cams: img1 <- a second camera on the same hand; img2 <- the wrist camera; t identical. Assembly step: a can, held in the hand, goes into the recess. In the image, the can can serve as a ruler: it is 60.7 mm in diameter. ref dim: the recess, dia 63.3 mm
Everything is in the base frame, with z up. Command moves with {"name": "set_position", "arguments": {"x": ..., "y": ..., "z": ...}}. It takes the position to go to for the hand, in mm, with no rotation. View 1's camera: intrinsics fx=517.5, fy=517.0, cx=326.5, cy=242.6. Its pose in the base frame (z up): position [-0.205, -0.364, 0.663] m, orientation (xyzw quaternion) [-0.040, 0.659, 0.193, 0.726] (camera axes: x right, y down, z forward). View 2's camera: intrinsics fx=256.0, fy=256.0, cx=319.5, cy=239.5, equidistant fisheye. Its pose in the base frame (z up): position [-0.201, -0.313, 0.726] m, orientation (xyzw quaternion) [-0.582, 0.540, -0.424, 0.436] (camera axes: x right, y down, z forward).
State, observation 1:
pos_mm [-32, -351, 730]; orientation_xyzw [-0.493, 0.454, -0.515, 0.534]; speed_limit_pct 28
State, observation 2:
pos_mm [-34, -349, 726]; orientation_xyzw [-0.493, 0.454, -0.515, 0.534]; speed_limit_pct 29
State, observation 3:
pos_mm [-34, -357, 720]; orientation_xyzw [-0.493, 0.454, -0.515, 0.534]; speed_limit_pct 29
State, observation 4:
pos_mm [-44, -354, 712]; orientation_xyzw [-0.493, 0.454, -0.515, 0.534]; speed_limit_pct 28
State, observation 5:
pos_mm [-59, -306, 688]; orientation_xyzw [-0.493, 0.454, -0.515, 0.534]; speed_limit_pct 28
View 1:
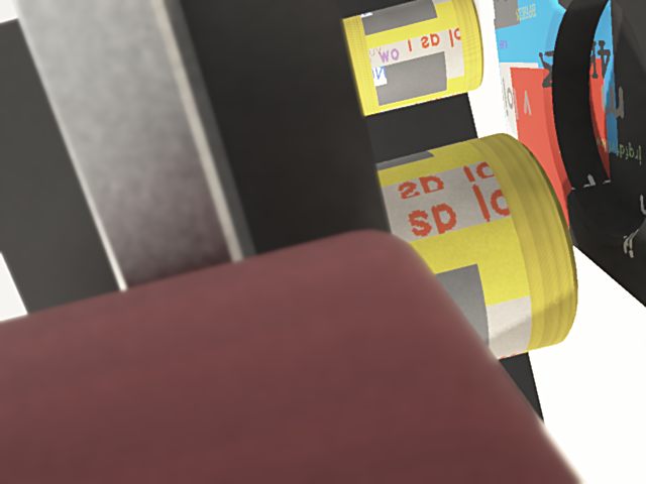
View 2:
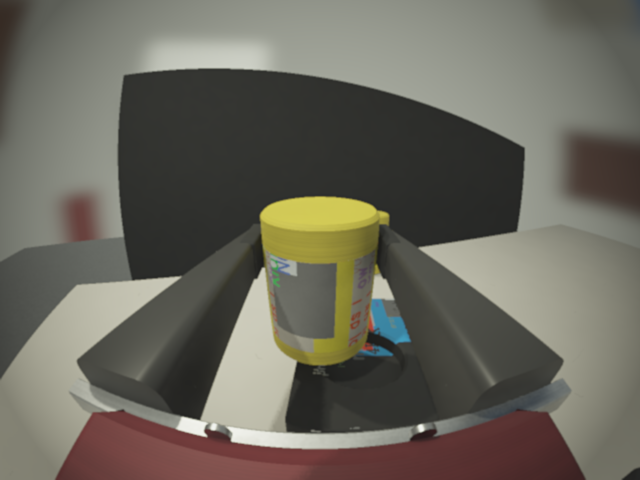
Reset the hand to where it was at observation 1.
{"name": "set_position", "arguments": {"x": -32, "y": -351, "z": 730}}
